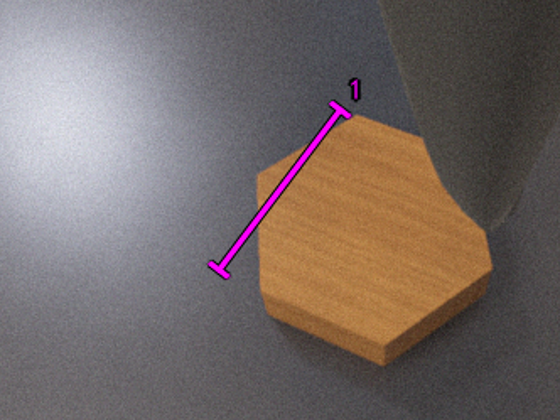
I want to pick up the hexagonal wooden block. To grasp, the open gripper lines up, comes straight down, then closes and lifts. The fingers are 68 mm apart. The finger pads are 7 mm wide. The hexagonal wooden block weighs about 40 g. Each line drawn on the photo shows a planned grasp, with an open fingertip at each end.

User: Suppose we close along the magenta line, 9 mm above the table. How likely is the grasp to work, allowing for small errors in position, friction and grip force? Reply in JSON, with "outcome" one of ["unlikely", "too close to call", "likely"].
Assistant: {"outcome": "unlikely"}
